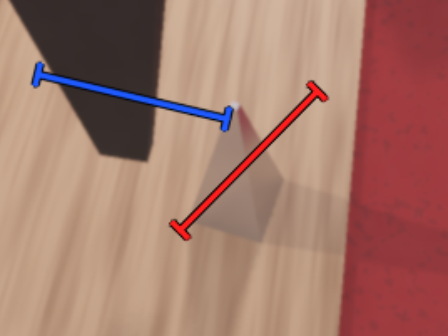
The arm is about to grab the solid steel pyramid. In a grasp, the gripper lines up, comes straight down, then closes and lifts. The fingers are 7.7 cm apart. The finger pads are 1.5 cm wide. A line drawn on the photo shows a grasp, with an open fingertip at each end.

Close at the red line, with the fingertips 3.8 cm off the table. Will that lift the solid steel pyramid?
Yes
